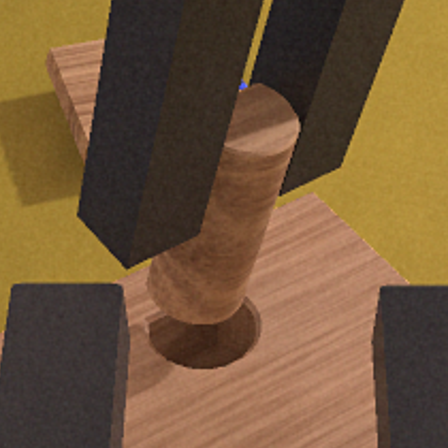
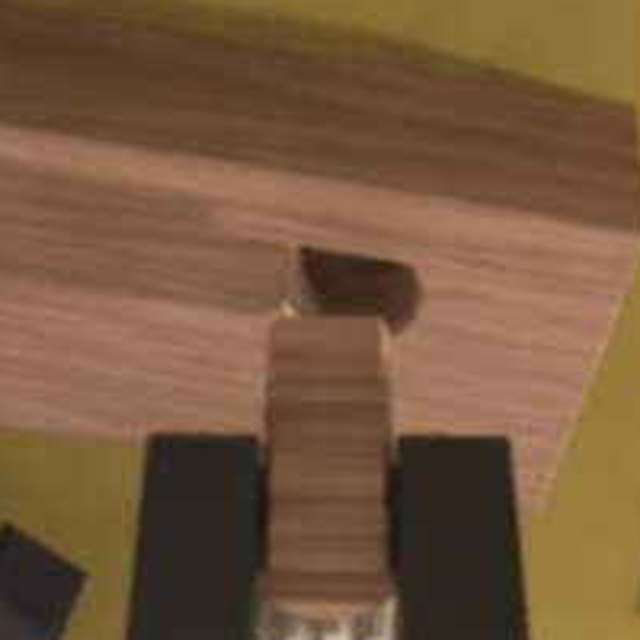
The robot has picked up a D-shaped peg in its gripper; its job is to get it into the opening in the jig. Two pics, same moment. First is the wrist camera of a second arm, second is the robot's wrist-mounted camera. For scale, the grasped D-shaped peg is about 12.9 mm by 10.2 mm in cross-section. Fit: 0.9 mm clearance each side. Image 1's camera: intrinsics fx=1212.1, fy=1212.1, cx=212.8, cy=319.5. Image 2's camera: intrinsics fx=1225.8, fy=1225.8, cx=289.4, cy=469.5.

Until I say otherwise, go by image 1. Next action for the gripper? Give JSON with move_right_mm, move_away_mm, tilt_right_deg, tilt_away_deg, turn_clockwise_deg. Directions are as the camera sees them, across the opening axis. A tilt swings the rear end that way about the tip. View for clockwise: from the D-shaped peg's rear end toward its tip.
{"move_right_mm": 1.1, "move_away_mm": 0.7, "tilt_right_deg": -10, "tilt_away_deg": 2, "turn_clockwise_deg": 7}
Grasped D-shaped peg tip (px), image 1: (194, 287)
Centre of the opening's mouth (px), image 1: (202, 324)
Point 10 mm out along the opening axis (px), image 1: (203, 272)
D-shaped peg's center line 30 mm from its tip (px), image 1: (244, 114)
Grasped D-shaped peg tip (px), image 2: (328, 337)
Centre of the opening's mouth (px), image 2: (348, 291)
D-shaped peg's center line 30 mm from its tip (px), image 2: (326, 586)
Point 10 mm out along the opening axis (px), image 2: (338, 351)
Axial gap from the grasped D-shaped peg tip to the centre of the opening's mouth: 8.0 mm
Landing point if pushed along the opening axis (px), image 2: (336, 289)
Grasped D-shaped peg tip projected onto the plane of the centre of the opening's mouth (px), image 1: (194, 328)
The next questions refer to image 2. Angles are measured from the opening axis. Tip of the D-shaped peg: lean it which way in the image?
Right
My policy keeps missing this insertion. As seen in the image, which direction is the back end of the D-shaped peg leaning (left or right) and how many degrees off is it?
Right, 7 degrees
